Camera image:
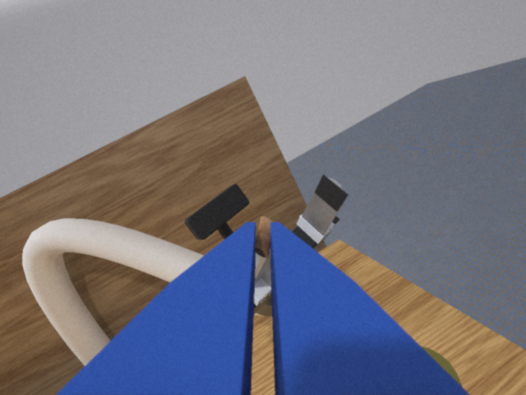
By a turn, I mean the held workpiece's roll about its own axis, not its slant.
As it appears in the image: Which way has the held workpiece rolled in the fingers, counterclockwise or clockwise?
Clockwise
